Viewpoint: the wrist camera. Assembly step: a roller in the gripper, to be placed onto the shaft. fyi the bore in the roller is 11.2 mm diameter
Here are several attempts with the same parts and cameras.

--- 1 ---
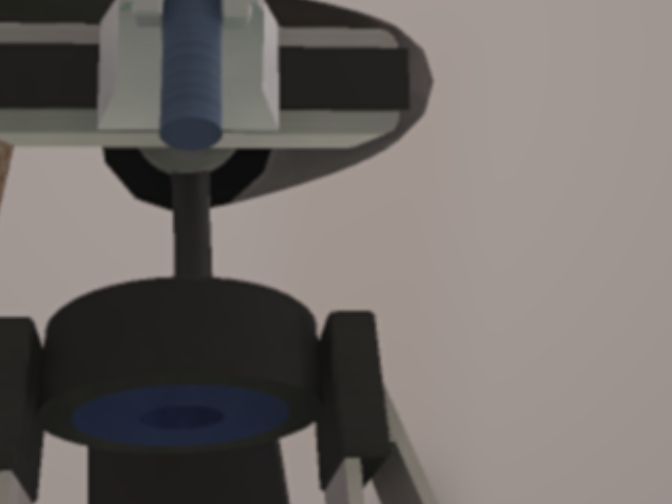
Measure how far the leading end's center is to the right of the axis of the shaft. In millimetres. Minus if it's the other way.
-1
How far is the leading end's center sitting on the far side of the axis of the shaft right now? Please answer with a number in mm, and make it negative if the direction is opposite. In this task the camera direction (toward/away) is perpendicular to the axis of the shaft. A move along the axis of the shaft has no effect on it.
+4
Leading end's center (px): [183, 327]

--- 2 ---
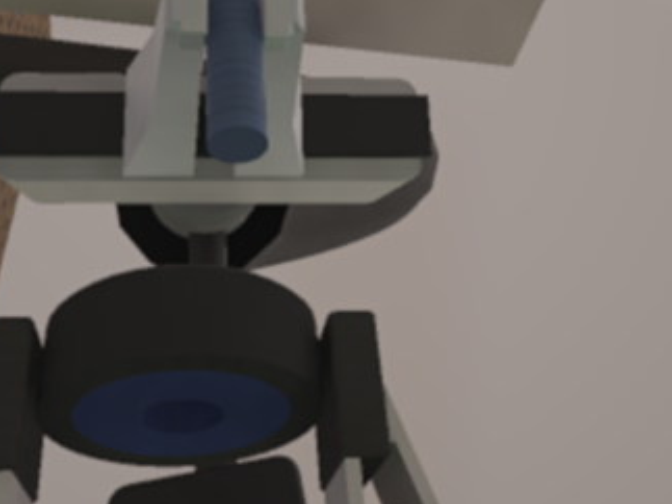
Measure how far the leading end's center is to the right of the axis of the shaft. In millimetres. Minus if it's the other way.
-8
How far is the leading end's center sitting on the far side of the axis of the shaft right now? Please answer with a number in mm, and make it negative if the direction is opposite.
+5
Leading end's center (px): [183, 329]

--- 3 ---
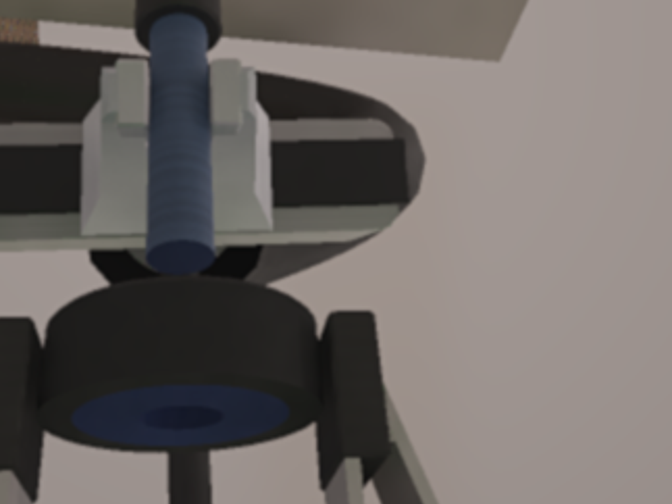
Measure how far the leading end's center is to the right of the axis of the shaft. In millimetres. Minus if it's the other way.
0
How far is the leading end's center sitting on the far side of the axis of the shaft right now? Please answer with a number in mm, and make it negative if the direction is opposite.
+4
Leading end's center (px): [183, 327]

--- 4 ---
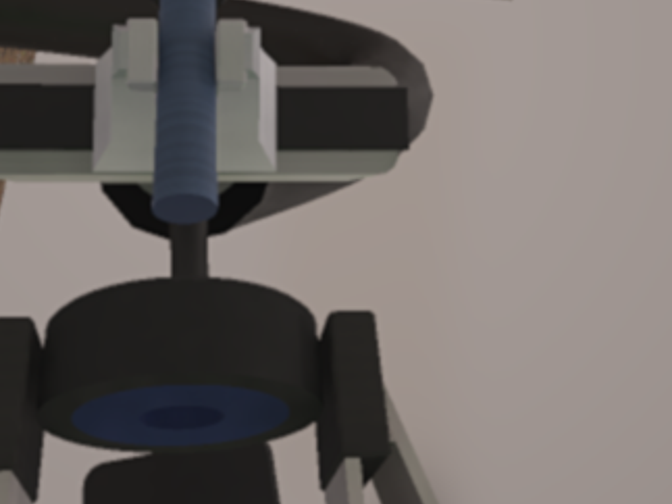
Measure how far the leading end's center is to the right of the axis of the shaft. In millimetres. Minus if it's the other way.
0
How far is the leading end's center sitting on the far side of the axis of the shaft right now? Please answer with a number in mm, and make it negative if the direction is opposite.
0
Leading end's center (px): [183, 327]

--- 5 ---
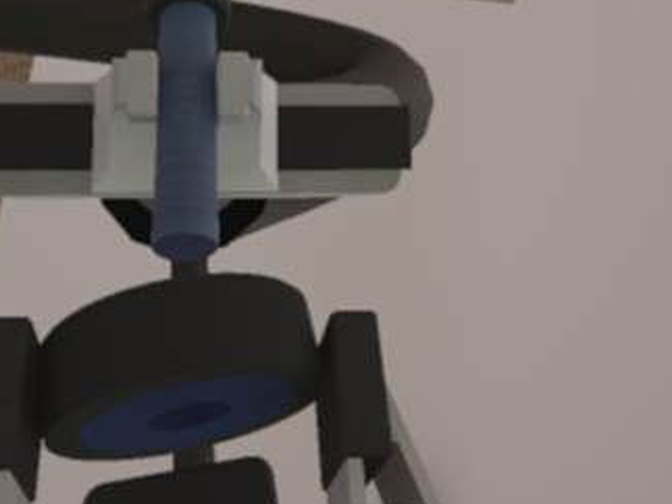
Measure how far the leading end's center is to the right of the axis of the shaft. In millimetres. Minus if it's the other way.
-1
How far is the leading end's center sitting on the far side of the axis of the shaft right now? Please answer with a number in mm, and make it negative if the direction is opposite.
-1
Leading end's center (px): [175, 327]

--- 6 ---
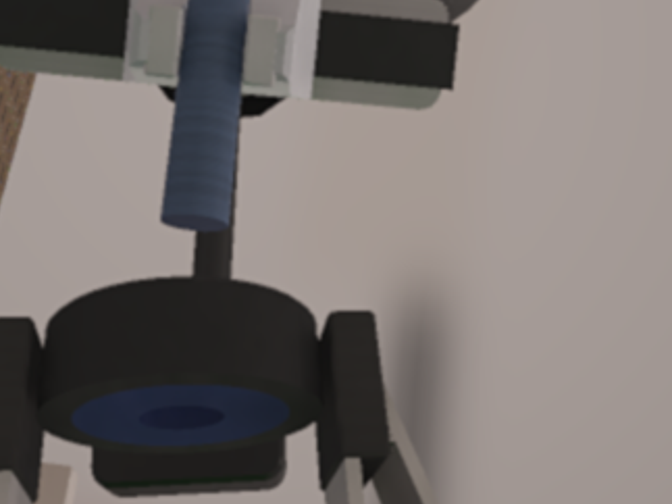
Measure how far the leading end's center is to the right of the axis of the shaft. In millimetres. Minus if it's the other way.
0
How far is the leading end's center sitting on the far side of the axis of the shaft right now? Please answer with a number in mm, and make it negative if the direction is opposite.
+3
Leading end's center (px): [183, 327]

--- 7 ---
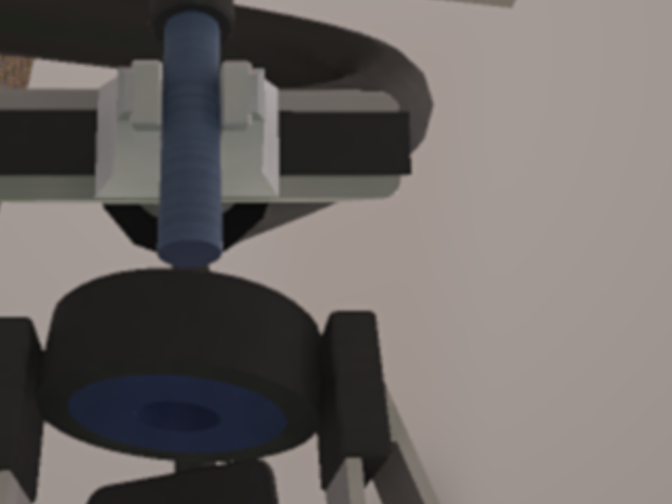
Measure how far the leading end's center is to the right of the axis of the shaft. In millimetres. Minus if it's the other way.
0
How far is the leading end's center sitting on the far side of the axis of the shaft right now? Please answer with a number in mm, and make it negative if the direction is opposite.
-4
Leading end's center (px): [187, 328]

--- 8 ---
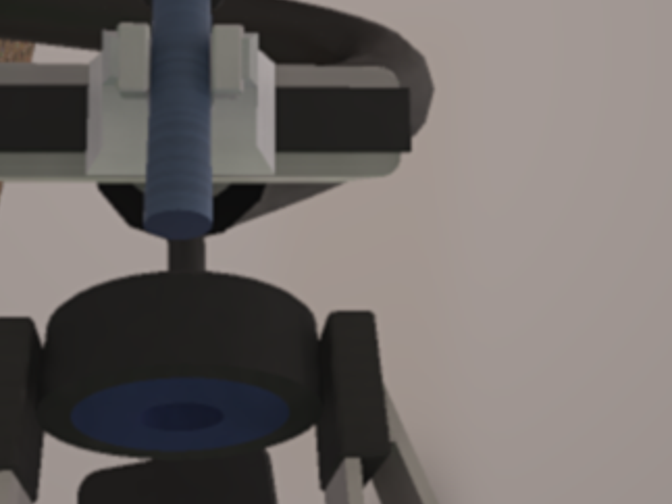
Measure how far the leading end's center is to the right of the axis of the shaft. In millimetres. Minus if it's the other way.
+1
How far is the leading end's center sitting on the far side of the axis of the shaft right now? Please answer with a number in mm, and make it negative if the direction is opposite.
+4
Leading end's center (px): [183, 328]
